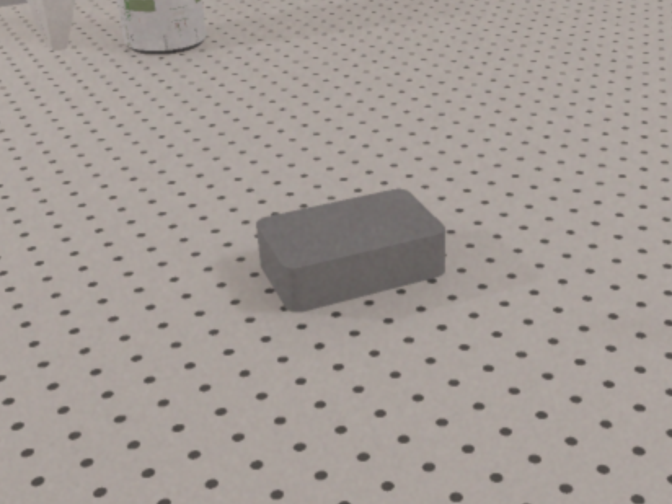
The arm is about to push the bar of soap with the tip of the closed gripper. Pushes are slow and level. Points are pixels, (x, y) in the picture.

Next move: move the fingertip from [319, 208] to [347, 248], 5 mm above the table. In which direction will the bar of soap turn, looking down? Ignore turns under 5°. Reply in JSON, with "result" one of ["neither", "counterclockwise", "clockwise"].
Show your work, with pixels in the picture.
In the picture, it goes mostly down.
The center of mass is at [351, 246]. Projected to the push's height, it's at [351, 258].
The push's line passes through the center of mass.
Pushing down, through the center of mass, slides it with almost no turn.
Answer: {"result": "neither"}
